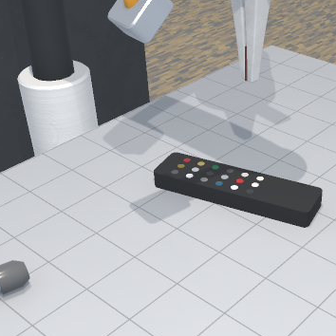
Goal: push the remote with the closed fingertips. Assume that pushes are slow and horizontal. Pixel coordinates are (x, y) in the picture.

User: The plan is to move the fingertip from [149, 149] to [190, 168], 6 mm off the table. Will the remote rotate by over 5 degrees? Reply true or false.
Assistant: false
